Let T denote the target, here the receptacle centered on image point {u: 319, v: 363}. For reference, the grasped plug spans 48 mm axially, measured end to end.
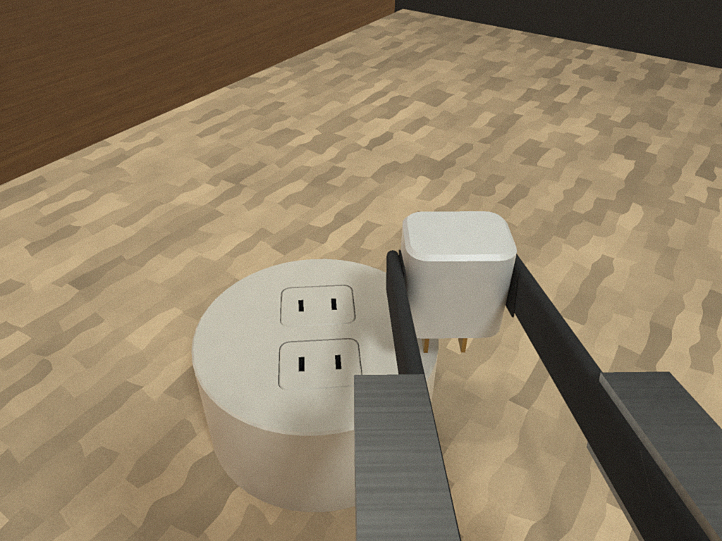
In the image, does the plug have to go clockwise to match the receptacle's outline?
No.

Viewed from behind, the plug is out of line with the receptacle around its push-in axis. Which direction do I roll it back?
Counterclockwise

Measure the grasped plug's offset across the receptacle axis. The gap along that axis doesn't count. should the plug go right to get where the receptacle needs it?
no

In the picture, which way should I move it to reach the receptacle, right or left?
left

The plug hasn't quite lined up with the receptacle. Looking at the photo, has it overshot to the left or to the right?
It has overshot to the right.

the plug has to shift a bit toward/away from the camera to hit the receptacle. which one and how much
toward, 4.4 mm

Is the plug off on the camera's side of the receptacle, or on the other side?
the other side
